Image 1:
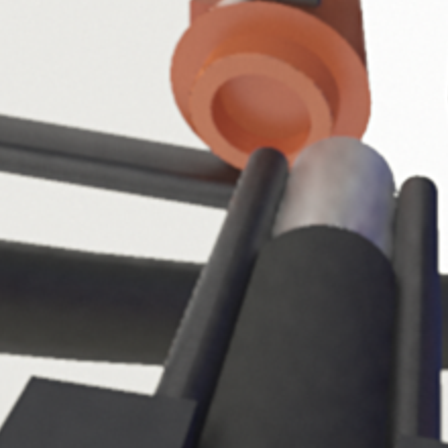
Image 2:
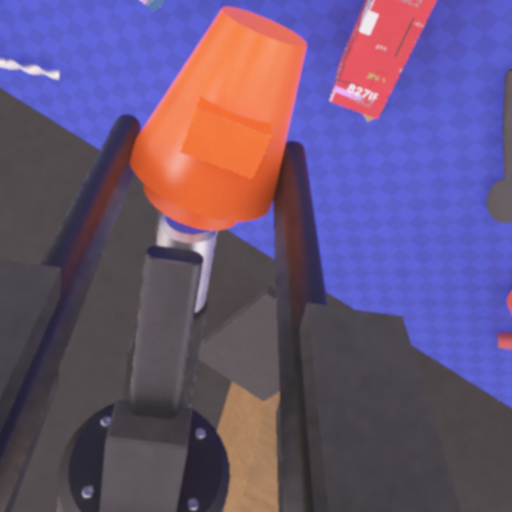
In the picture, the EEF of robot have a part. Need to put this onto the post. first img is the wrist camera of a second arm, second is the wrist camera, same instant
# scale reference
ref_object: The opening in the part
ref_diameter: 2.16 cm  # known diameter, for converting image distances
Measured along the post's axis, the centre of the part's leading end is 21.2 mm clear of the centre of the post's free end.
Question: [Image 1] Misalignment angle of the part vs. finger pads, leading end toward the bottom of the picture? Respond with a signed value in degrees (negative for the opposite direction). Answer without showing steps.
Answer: 13

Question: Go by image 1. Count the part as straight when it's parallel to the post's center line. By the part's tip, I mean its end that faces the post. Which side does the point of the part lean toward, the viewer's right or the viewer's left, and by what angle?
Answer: The viewer's left, 2°

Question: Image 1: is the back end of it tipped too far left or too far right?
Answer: right

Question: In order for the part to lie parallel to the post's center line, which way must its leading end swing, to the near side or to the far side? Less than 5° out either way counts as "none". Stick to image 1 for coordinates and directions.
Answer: Near side

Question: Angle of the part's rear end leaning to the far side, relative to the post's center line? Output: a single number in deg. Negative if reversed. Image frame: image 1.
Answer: -13

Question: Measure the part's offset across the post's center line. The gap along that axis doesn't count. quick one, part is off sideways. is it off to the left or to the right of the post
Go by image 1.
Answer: to the left

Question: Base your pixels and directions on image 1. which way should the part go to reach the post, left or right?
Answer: right
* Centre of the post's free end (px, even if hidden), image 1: [343, 181]
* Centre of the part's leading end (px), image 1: [260, 117]
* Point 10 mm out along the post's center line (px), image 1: [347, 158]
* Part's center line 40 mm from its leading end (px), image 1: [301, 24]
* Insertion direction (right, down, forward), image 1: [-0.02, 0.45, -0.89]
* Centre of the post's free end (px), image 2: [189, 220]
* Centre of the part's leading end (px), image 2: [192, 199]
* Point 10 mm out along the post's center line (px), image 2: [192, 196]
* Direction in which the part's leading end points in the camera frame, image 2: [-0.38, 0.85, 0.37]
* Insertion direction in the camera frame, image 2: [-0.17, 0.88, 0.45]
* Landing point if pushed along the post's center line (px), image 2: [183, 255]
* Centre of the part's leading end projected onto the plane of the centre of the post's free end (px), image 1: [242, 161]
